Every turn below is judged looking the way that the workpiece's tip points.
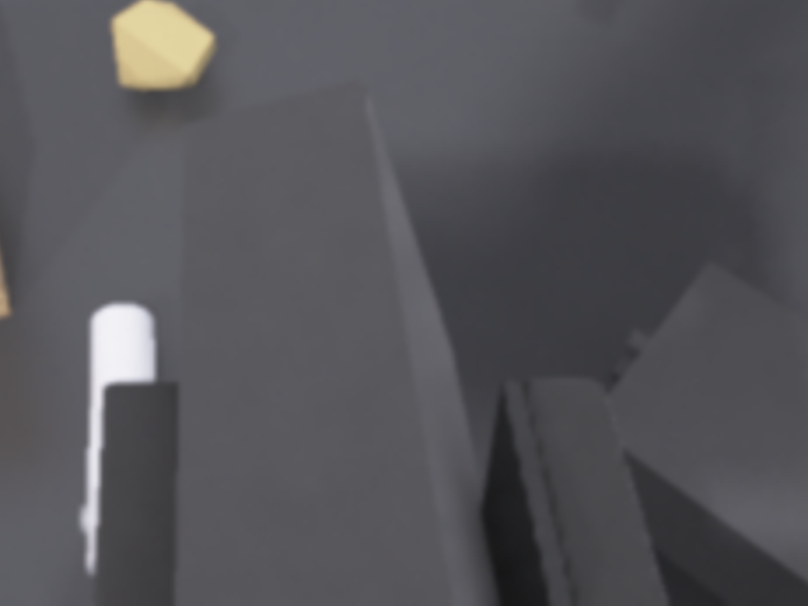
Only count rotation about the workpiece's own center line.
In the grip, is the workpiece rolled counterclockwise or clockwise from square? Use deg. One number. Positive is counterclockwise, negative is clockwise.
+18
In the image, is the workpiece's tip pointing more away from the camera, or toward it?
Away
